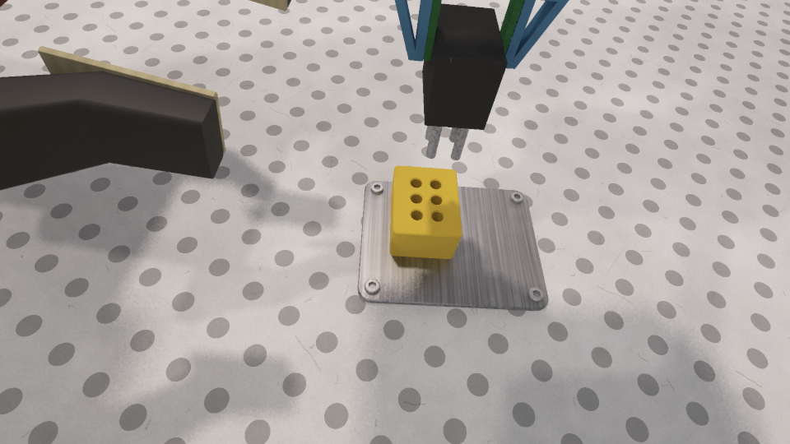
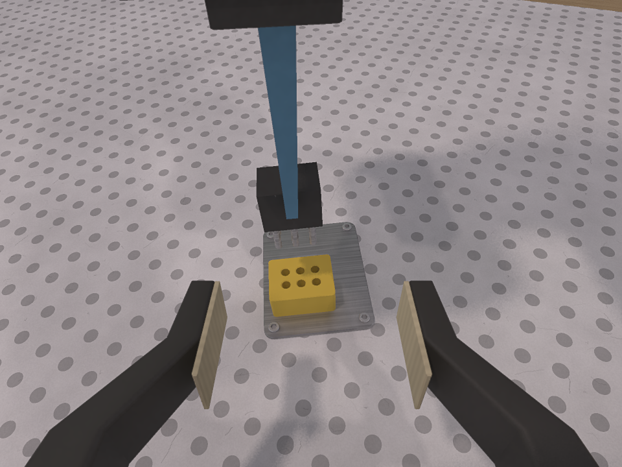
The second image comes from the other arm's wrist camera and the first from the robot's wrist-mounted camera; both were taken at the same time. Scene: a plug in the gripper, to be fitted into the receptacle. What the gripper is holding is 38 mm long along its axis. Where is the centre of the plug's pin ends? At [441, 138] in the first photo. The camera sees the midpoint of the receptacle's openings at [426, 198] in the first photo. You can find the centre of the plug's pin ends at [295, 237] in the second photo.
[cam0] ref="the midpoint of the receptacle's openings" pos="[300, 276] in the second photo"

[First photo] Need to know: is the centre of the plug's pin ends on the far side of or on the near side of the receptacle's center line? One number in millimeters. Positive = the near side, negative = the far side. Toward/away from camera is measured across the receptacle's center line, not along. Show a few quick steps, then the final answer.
The first photo: leading end at [441, 138], receptacle at [426, 198]
The second photo: leading end at [295, 237], receptacle at [300, 276]
Let g be the gap along the axis, d the offset away from the first photo's camera, and s the offset to the right in the first photo
s ≈ 0.0 mm
In the first photo it looks 20.6 mm out along the axis: 0.63 g + 0.78 d = 20.6
In the second photo it looks -0.1 mm across the axis (right is positive): -0.97 d + 0.26 s = -0.1
Solving: g = 32.6 mm, d = 0.1 mm
=> -0.1

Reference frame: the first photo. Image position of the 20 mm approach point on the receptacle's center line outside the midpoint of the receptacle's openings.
[435, 164]

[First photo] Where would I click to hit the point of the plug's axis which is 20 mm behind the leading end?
[454, 87]

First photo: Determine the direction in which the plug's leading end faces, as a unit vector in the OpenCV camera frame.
[-0.09, 0.57, 0.82]

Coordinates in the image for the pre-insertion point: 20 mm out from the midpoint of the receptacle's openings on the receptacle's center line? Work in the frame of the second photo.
[297, 253]

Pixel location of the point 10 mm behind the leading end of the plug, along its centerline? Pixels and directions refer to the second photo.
[293, 223]

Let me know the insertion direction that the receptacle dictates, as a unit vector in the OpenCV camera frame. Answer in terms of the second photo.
[0.05, 0.65, 0.76]

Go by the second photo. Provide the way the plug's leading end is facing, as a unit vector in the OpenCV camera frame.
[0.05, 0.65, 0.76]

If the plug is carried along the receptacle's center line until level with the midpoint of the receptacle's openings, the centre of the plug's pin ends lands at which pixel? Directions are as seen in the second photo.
[300, 276]

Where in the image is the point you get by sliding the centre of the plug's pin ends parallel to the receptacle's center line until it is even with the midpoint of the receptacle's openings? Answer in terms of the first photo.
[426, 198]
